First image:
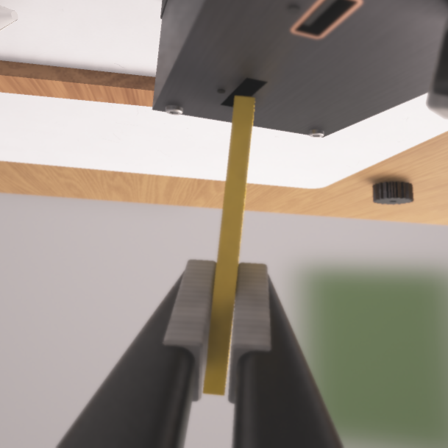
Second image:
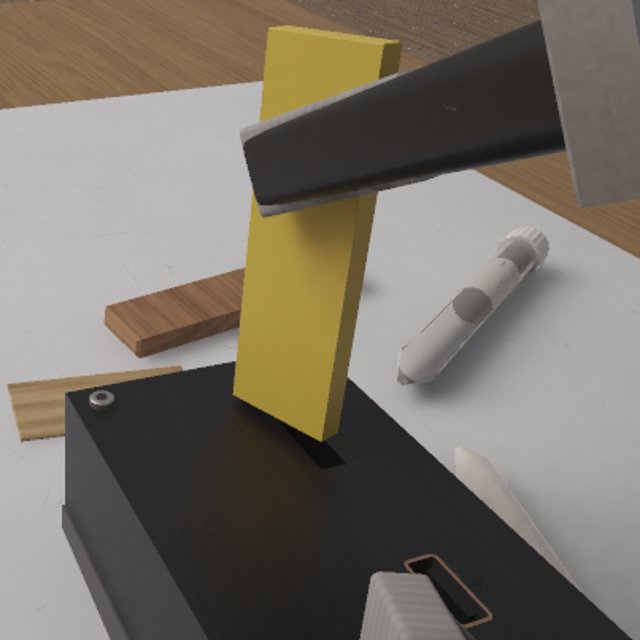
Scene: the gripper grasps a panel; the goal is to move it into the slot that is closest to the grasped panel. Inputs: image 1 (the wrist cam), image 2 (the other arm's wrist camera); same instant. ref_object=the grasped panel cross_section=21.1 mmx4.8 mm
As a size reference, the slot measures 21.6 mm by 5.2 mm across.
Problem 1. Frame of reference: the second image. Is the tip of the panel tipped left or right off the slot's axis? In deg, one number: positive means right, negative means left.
2
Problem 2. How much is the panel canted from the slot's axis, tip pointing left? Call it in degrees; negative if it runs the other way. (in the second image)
-2
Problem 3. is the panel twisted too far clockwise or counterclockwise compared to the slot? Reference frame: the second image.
counterclockwise
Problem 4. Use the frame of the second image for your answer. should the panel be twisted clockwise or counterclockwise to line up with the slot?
clockwise
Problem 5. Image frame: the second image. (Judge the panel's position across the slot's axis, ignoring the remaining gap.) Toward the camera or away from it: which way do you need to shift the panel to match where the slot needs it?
Toward
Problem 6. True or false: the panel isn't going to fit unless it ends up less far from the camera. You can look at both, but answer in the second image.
True
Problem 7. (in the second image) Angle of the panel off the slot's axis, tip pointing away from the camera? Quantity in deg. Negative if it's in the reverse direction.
-4
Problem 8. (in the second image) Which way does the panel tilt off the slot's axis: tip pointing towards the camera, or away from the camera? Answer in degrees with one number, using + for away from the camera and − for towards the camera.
-4
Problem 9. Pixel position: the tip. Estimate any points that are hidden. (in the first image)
(245, 107)
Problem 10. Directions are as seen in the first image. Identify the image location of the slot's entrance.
(242, 94)
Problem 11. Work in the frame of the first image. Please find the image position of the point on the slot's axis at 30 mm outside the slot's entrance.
(233, 214)
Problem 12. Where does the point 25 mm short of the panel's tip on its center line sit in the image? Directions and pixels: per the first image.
(234, 204)
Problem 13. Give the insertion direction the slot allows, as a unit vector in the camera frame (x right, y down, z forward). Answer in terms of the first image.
[0.06, -0.98, 0.19]
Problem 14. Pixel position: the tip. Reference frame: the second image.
(283, 413)
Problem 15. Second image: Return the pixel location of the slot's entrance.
(301, 431)
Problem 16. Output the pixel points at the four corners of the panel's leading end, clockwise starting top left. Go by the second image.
(232, 395), (249, 387), (337, 433), (321, 442)
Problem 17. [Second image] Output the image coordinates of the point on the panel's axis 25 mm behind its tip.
(299, 289)
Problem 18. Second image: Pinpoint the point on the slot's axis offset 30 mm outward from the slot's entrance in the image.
(329, 286)
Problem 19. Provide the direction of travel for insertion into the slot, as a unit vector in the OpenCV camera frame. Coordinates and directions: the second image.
[-0.04, 0.85, 0.53]
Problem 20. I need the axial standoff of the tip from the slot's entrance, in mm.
2
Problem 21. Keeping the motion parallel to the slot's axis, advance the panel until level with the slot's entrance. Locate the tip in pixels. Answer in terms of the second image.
(281, 422)
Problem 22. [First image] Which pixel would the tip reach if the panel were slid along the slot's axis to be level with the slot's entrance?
(245, 100)
